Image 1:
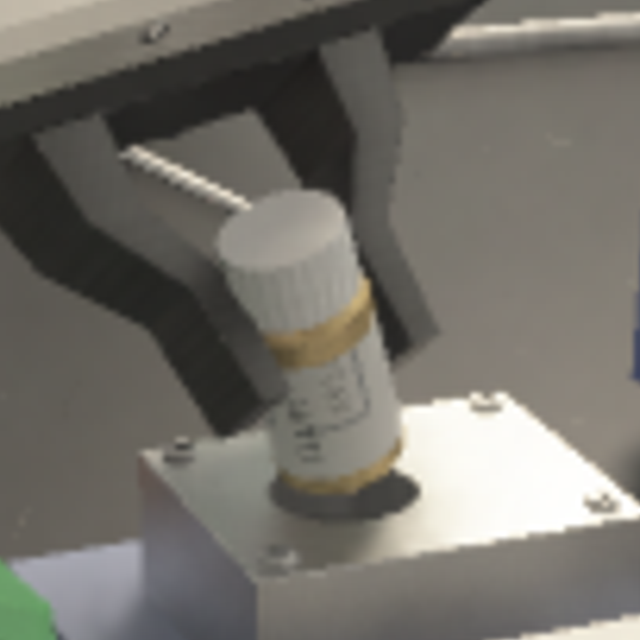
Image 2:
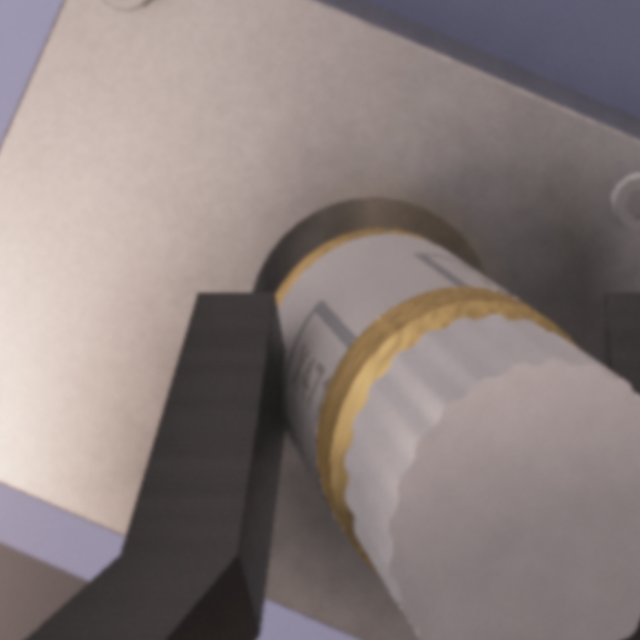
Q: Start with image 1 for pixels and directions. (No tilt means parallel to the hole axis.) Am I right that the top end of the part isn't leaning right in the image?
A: Yes
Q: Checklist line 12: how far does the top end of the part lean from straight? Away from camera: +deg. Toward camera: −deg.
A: -15°
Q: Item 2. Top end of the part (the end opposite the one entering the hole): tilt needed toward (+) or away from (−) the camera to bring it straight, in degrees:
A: -15°
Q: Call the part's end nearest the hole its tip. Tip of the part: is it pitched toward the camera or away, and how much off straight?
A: Away, 15°
